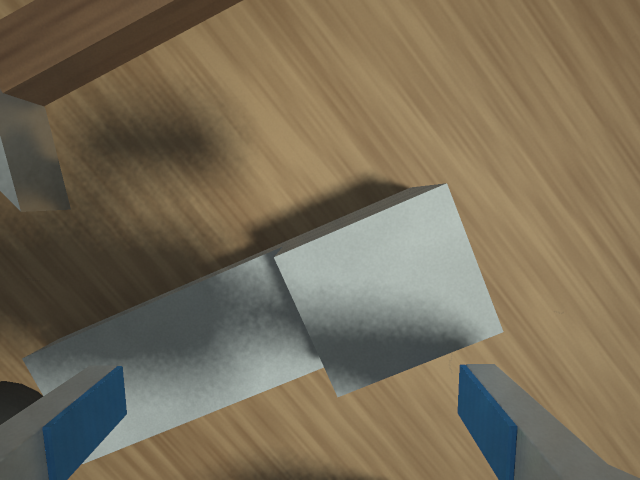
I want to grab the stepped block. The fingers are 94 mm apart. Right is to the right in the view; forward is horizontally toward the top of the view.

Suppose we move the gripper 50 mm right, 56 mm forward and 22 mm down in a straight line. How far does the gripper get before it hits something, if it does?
About 13 mm
